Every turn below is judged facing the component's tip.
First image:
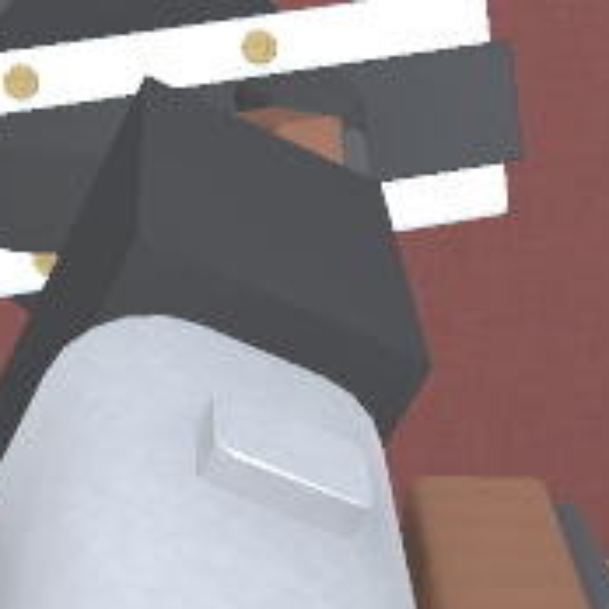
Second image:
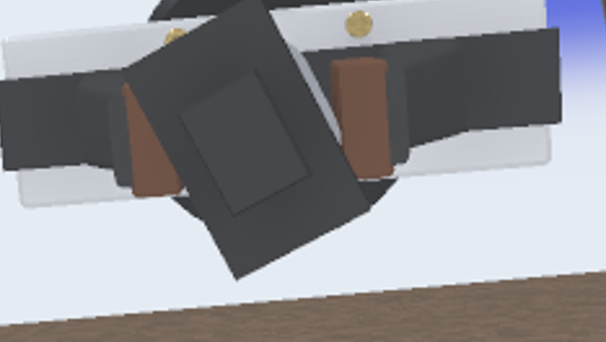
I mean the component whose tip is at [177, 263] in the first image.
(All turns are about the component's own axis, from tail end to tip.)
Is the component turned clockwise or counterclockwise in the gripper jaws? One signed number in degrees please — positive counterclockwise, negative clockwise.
24
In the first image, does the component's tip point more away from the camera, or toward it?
away
